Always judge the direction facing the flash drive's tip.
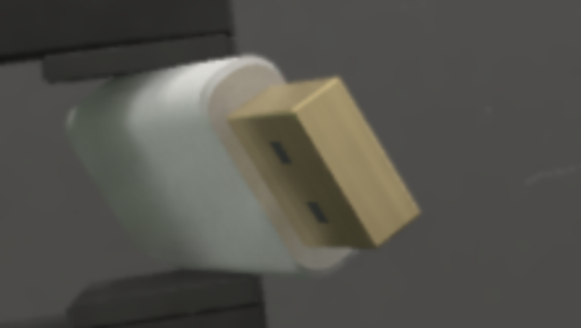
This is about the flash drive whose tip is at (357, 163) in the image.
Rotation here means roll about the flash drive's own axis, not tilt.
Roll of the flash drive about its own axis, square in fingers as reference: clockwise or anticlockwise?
anticlockwise
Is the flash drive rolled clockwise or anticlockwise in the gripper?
anticlockwise
